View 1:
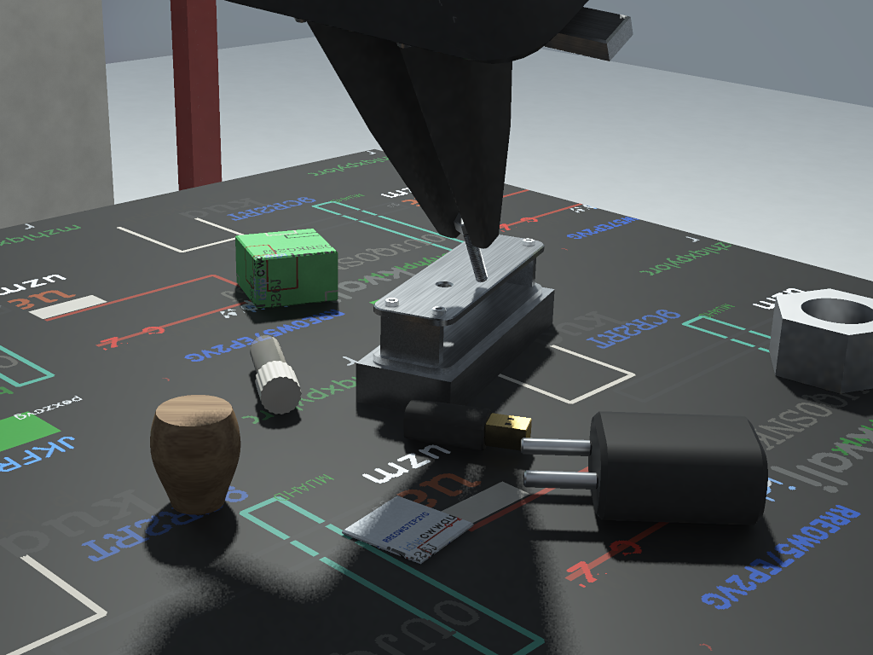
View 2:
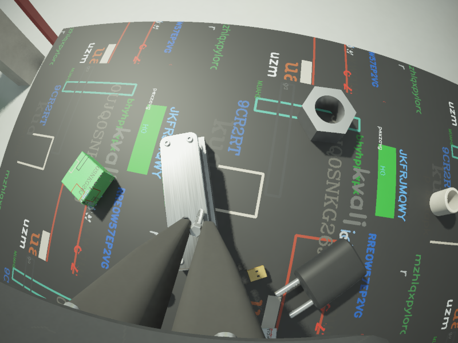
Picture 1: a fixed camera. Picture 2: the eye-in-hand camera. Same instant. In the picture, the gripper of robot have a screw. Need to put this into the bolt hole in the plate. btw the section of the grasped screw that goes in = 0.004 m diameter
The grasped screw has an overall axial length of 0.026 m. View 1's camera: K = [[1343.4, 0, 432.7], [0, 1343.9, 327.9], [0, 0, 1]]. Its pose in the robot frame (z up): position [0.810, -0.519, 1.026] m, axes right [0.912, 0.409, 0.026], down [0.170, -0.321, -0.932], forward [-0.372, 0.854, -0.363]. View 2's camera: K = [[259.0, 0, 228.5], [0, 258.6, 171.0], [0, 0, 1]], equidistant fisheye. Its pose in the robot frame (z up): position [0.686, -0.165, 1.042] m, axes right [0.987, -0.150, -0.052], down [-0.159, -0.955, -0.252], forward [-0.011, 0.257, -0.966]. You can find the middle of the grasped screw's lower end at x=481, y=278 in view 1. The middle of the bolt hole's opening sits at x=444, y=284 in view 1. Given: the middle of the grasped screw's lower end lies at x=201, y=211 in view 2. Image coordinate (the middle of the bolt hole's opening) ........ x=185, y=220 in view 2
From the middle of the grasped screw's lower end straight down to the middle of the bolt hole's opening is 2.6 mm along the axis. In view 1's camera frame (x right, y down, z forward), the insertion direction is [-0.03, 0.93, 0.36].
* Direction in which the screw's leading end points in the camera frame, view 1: [0.22, 0.67, 0.71]
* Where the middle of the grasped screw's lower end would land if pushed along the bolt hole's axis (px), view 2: x=202, y=212
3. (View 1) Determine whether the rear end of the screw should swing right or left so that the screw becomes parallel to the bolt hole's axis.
Right
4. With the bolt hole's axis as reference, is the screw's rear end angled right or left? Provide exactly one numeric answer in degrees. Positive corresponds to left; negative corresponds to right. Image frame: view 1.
+13
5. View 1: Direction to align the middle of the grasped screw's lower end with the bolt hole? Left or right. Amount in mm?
Left, 11.8 mm
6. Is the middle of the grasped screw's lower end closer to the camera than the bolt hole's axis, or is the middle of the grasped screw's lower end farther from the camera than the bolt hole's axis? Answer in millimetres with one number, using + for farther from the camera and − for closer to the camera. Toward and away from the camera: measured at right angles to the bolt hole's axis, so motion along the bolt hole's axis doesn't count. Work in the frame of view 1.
-0.5
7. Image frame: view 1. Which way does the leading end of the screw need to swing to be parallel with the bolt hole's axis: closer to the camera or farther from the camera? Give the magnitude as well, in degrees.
Closer, 26°
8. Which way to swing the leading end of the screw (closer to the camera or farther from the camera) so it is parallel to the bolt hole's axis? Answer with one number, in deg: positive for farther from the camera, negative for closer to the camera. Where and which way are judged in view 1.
-26
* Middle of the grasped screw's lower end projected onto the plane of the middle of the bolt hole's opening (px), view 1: x=481, y=286
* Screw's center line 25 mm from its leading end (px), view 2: x=195, y=230
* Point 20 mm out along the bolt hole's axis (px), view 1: x=446, y=223
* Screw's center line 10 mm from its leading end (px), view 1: x=475, y=255
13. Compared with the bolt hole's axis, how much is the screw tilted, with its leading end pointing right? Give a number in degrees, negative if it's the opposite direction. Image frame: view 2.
-1
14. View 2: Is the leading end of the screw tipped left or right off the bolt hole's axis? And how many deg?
Left, 1°
